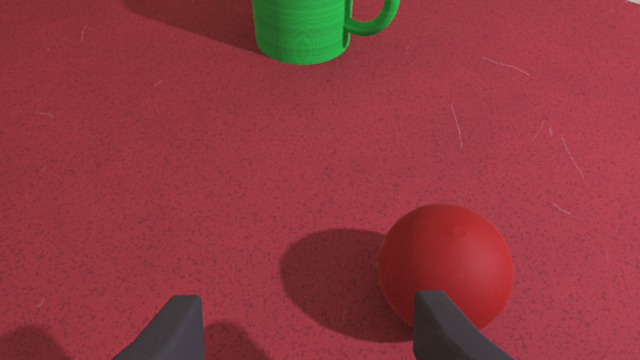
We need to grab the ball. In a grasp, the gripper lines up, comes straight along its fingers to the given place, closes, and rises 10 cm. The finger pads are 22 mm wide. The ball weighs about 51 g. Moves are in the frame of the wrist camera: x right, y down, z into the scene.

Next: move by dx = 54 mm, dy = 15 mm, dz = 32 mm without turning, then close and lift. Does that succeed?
No.

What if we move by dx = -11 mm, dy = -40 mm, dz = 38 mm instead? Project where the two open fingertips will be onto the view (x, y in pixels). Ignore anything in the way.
(201, 193) and (365, 191)

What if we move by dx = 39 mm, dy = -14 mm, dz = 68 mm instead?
(327, 247) and (466, 245)

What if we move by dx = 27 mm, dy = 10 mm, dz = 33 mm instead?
(297, 325) and (465, 322)

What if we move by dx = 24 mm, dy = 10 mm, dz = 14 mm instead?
(284, 343) and (473, 338)

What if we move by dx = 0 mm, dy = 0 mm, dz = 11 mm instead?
(212, 316) and (406, 312)
